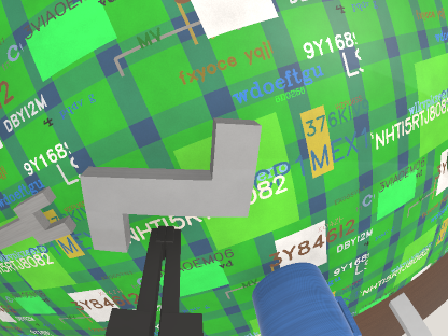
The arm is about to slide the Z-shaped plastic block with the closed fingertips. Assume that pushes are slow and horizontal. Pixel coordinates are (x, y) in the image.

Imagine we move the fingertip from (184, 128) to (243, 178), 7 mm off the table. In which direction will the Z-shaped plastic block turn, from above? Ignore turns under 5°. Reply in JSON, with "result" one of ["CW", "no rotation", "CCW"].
{"result": "CW"}
